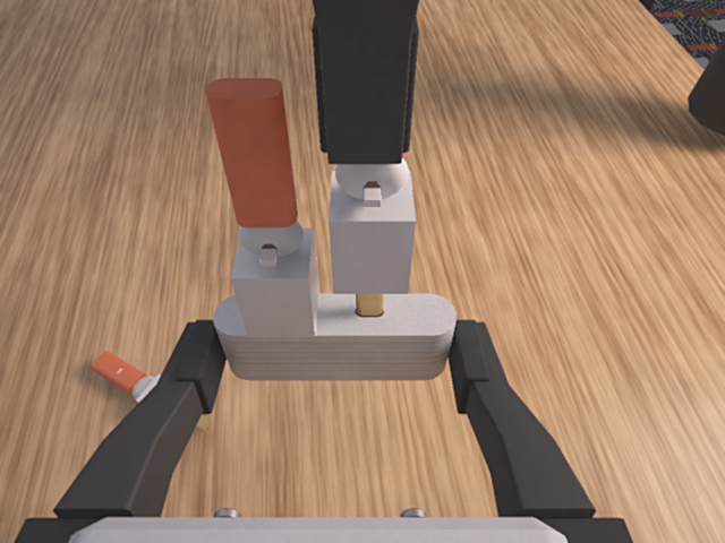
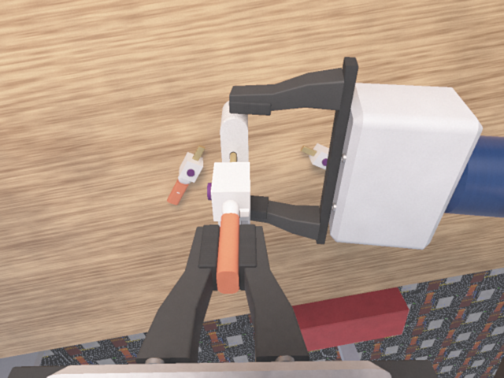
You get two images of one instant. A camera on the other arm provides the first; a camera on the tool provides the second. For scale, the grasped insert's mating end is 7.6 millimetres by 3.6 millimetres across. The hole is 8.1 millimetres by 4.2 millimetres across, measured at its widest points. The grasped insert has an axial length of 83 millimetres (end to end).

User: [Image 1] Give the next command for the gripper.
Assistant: It's lined up and straight, so push it straight in.
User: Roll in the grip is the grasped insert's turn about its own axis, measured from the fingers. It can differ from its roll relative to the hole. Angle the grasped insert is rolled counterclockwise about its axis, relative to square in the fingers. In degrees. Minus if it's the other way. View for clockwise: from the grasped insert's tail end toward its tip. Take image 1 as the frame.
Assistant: 0
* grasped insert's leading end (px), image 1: (369, 310)
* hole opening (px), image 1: (369, 311)
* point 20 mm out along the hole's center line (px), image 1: (370, 261)
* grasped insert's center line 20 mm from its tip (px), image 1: (370, 260)
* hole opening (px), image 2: (233, 157)
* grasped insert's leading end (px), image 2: (233, 157)
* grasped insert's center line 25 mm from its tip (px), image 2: (232, 185)
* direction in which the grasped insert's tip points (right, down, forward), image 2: [-0.02, -0.63, 0.78]
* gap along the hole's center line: 0.1 mm
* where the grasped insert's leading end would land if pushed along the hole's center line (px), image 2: (233, 157)
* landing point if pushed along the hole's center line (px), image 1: (369, 311)
